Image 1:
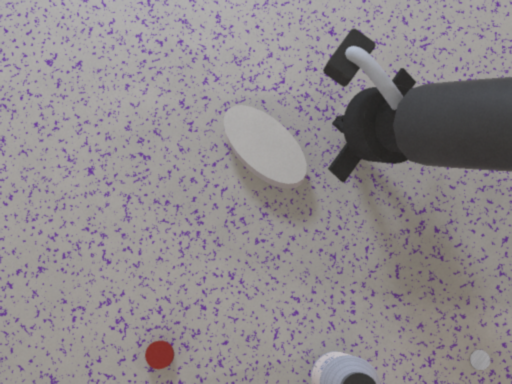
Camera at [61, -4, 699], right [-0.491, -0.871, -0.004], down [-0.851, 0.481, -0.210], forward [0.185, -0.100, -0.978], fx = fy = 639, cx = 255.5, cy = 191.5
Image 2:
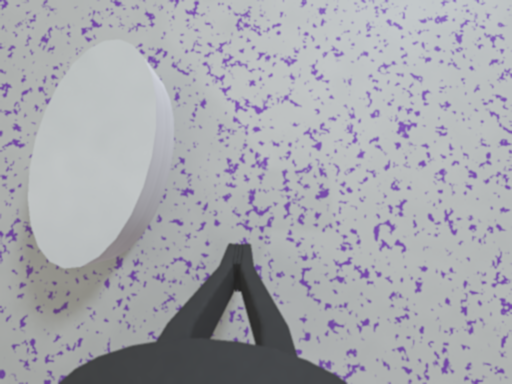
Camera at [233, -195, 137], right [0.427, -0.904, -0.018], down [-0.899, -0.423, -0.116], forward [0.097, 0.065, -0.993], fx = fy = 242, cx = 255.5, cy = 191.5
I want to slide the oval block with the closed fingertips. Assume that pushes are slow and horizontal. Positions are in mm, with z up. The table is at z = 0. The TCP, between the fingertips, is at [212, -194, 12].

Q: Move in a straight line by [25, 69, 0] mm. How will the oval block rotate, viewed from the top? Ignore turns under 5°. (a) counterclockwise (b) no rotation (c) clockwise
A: a

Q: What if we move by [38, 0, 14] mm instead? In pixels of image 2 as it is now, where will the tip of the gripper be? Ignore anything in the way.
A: [273, 184]

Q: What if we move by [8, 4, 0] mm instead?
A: [239, 238]

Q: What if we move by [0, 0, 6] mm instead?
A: [238, 259]
